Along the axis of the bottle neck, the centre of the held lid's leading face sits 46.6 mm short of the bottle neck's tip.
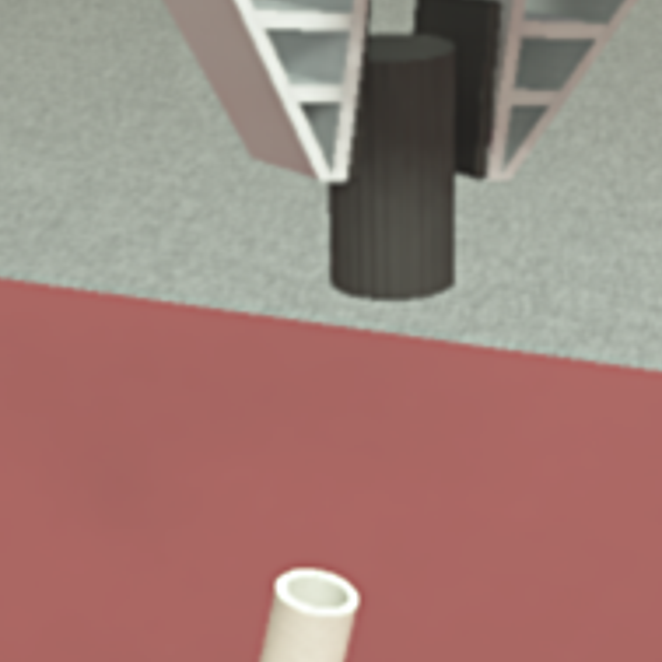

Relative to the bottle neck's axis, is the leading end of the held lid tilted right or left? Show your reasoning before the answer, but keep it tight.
Leading end at (392, 281)
30 mm back along its center line: (390, 51)
If it were straight, that would be at (443, 61)
The difference has a component of 54.3 px left
At about 8.11 px/mm, that's 54.3 / 8.11 = 6.7 mm
Its back end leans asin(6.7 / 30) = 13° that way, so its leading end points right
Final answer: Right
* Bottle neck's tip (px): (317, 591)
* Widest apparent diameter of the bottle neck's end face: 82 px
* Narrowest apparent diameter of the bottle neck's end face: 41 px
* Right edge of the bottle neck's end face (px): (357, 600)
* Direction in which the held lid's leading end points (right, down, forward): [0.01, 0.93, 0.36]
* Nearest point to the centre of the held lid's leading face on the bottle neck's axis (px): (387, 283)
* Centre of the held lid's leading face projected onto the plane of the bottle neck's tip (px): (322, 589)
